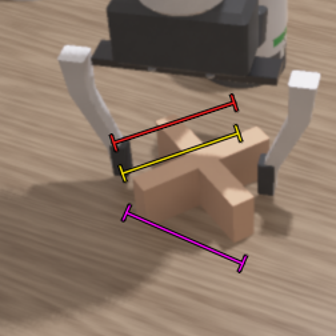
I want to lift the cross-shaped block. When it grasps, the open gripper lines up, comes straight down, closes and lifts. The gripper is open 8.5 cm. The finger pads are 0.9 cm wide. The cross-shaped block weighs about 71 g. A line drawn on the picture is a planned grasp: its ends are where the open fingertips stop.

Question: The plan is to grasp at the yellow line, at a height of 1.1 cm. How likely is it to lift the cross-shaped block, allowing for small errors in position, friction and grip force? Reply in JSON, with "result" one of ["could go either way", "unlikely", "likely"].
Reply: {"result": "likely"}
